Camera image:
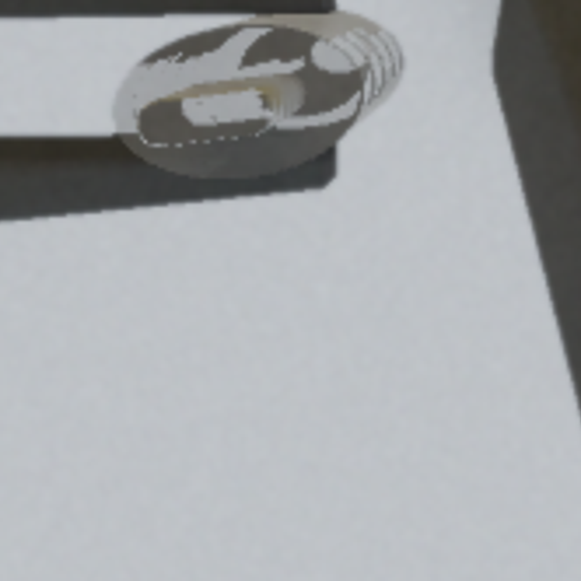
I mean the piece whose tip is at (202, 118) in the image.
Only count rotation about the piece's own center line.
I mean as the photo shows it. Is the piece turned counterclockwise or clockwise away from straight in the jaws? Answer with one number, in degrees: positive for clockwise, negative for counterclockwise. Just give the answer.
-8

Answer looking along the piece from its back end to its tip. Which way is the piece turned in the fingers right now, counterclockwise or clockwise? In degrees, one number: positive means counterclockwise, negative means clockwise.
-8

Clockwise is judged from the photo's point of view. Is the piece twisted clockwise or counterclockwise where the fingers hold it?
counterclockwise
